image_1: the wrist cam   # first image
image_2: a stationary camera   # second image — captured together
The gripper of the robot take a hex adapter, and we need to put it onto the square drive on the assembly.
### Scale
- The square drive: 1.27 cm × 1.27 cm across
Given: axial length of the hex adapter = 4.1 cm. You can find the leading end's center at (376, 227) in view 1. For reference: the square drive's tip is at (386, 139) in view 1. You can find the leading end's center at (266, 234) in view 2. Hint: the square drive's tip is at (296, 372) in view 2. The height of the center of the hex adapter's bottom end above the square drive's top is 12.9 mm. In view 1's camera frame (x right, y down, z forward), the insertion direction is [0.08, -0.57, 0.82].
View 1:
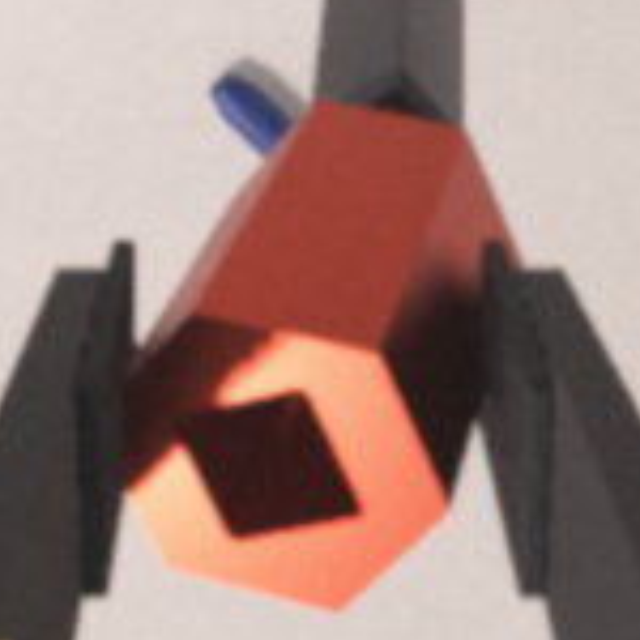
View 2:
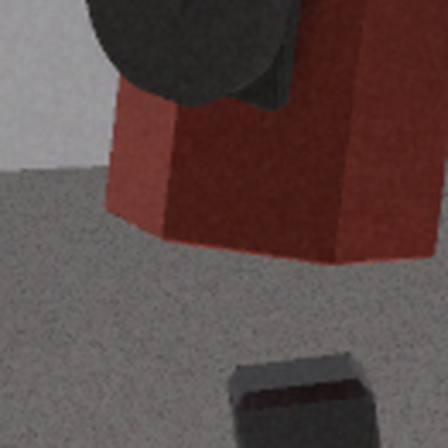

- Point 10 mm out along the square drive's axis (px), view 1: (383, 198)
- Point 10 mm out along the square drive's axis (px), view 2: (281, 266)
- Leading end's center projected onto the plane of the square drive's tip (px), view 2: (285, 369)
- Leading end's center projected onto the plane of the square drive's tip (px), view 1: (381, 150)
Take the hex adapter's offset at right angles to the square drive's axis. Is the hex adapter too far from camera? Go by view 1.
Yes
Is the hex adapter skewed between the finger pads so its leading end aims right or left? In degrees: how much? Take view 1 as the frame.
Right, 16 degrees
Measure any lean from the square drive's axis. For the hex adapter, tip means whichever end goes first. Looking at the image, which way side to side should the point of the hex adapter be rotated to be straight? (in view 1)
Left
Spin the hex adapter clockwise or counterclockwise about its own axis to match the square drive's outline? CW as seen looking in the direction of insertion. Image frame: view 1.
Counterclockwise
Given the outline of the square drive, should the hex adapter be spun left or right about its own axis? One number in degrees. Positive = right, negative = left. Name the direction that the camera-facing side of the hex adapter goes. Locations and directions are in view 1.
-11
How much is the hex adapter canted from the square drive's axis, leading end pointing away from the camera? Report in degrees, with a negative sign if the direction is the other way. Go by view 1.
10
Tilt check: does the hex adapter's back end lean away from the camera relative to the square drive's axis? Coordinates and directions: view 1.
No
